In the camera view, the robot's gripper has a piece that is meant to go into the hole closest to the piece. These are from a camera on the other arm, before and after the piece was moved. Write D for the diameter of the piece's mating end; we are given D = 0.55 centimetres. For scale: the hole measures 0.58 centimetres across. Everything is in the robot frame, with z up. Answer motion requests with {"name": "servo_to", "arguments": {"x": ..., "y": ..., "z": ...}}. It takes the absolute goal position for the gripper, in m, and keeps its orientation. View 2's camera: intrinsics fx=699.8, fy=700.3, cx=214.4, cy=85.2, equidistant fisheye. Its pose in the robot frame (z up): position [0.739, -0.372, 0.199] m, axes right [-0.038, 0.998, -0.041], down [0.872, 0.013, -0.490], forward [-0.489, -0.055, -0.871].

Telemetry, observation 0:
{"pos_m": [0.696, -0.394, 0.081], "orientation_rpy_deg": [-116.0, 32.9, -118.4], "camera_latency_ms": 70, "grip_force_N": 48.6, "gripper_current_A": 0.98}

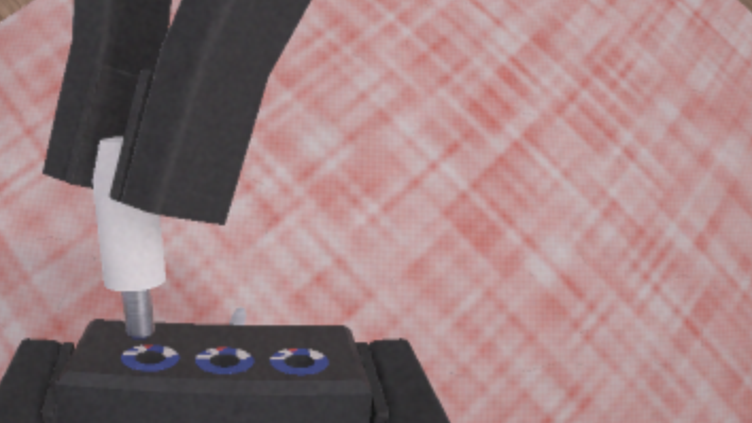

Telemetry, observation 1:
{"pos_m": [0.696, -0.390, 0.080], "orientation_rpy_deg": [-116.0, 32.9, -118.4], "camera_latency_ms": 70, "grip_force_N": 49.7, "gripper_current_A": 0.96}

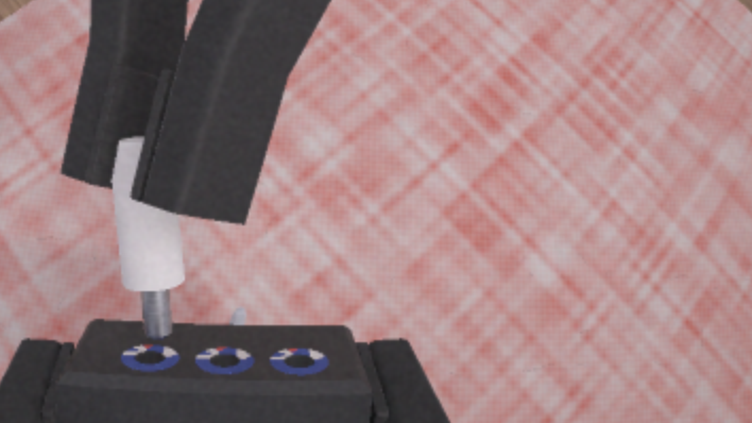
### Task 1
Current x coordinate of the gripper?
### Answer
0.696 m

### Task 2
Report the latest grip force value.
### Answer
49.7 N

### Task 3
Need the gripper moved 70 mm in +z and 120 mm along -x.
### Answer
{"name": "servo_to", "arguments": {"x": 0.576, "y": -0.390, "z": 0.150}}

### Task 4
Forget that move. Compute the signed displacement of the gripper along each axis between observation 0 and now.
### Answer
[0.000, 0.004, -0.001]
